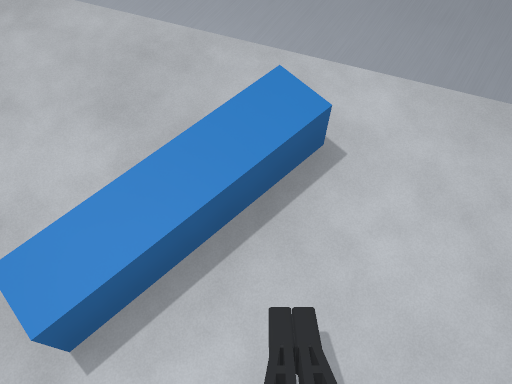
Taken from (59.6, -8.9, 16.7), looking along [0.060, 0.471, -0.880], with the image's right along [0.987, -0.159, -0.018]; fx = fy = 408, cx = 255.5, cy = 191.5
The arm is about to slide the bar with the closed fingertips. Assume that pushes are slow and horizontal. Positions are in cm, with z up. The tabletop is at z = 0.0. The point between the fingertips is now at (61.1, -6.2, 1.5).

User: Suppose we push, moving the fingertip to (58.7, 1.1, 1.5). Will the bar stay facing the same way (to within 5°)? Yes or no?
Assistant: No

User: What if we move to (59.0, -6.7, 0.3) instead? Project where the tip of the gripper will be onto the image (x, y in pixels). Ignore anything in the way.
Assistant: (237, 349)
